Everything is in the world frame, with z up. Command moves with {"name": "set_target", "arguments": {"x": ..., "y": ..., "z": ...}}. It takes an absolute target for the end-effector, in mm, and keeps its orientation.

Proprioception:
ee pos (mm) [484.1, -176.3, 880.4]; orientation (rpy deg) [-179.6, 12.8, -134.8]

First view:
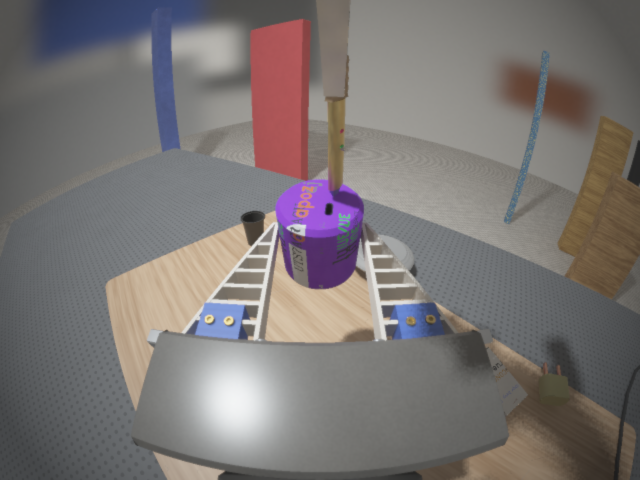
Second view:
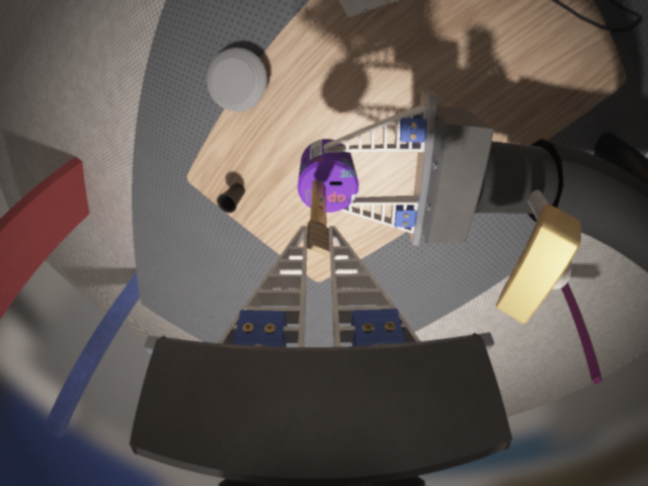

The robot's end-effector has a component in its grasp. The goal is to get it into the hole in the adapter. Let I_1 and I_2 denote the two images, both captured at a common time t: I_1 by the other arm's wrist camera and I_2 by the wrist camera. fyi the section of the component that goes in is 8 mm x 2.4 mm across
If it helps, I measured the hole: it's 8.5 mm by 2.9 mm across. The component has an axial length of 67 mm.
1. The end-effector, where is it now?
[484.1, -176.3, 880.4]
